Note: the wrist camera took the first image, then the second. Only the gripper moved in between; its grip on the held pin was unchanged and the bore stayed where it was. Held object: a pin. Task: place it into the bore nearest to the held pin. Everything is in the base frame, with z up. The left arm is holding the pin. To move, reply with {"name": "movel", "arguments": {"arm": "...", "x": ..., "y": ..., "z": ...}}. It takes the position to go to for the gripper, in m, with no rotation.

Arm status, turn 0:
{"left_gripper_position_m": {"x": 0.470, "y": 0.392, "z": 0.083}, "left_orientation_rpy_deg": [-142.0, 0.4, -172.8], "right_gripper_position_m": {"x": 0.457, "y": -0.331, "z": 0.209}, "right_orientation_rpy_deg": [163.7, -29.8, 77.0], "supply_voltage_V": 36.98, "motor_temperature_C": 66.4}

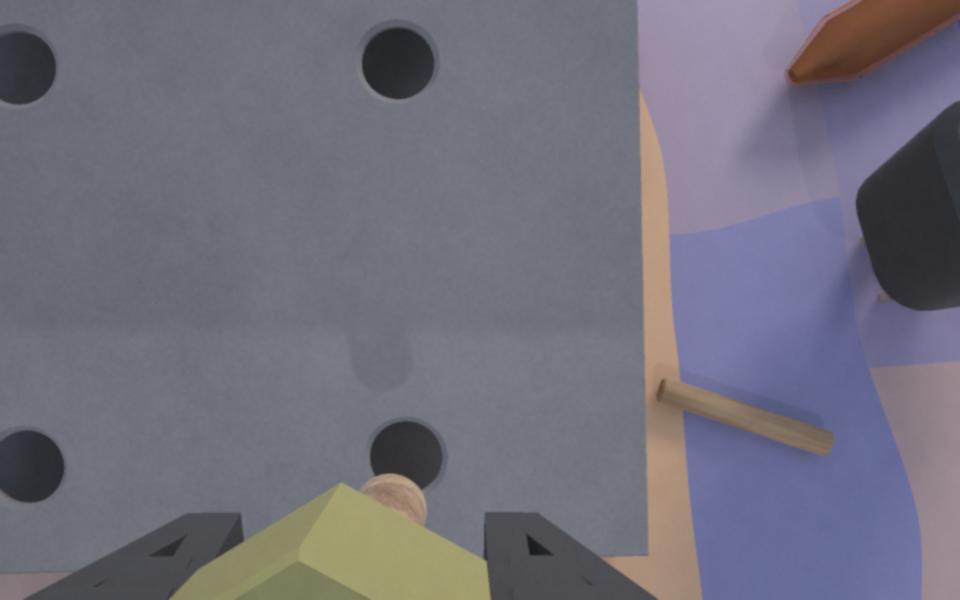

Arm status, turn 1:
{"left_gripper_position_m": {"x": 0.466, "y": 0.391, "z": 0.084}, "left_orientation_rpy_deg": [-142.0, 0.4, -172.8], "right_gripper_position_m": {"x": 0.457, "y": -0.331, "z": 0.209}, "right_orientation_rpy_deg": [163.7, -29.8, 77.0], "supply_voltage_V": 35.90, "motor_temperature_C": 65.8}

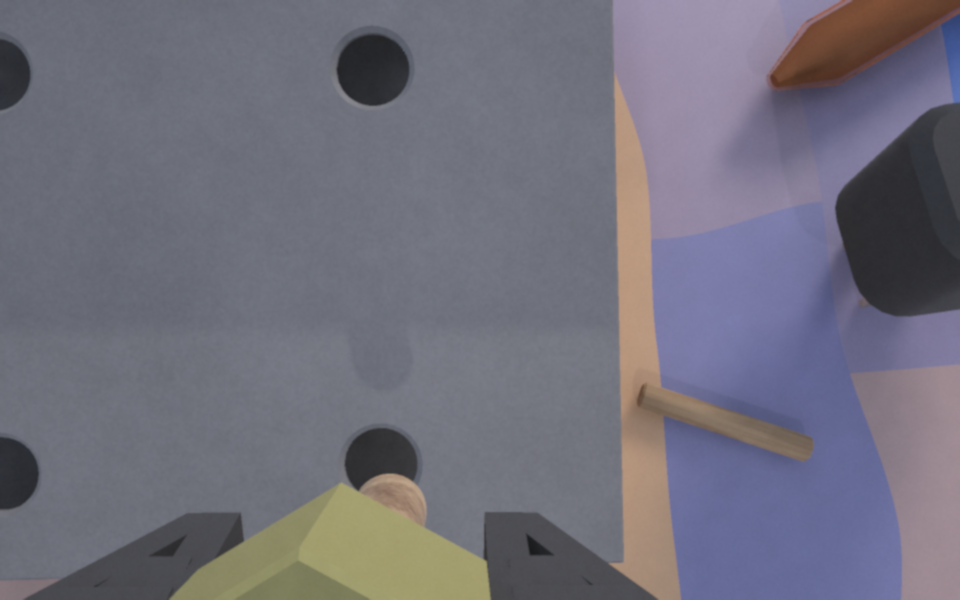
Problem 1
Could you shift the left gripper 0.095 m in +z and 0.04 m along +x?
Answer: {"name": "movel", "arguments": {"arm": "left", "x": 0.506, "y": 0.391, "z": 0.179}}
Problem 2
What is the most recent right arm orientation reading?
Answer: [163.7, -29.8, 77.0]
